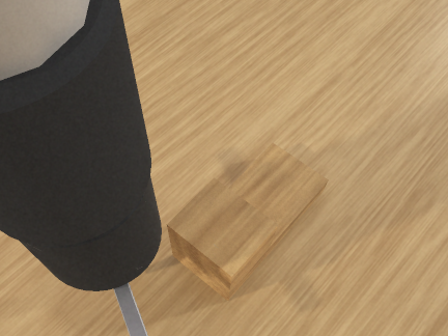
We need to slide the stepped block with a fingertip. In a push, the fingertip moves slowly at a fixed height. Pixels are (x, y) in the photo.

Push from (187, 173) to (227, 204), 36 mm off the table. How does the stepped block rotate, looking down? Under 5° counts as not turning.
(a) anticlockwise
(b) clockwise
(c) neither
c
